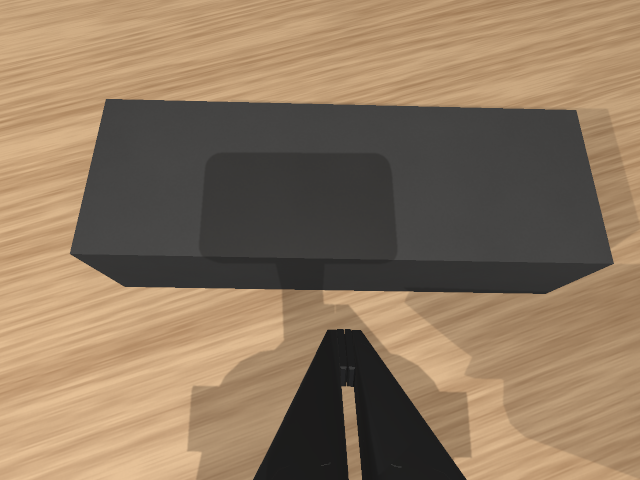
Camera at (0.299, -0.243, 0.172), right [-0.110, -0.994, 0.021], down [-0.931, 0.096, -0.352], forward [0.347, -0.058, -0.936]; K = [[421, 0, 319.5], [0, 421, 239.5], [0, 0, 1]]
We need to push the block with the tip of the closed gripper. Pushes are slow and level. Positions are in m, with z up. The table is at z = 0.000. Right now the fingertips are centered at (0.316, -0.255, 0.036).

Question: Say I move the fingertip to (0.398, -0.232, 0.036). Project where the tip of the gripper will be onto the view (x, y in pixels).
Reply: (257, 127)

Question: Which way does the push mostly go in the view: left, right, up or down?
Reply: up

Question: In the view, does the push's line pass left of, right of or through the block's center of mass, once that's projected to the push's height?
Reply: Left of it

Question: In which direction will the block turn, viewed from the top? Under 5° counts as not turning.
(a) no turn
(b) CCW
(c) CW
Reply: c
